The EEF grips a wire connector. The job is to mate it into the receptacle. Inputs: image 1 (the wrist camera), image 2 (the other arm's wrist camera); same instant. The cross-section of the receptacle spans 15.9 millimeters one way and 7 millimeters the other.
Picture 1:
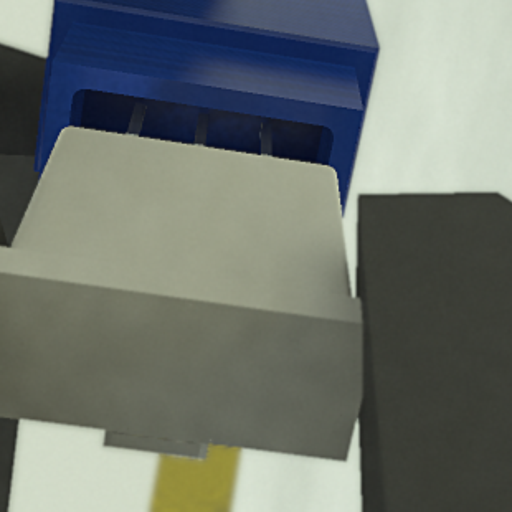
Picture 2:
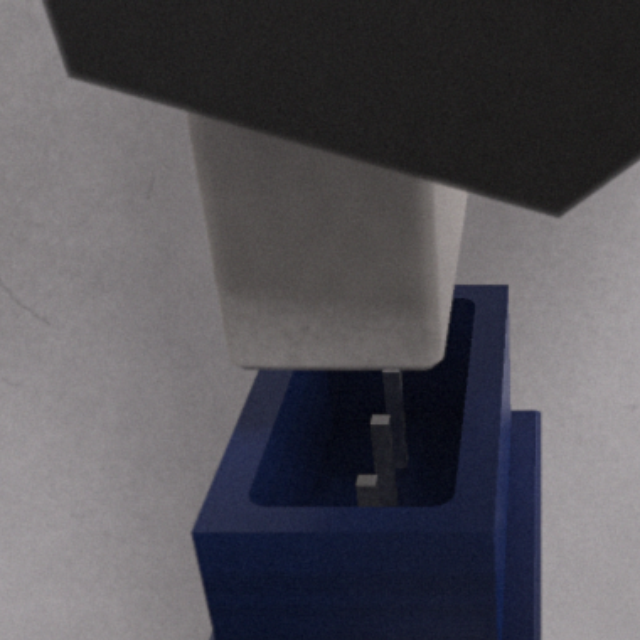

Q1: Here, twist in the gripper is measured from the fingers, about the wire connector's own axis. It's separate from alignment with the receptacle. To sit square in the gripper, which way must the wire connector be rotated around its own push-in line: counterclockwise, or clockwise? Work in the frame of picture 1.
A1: It must be rotated counterclockwise, by 11 degrees.
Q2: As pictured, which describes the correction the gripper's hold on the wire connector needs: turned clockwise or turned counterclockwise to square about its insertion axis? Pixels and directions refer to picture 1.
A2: It needs to be turned counterclockwise.
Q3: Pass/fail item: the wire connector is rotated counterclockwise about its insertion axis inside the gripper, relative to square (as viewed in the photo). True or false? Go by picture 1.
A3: False
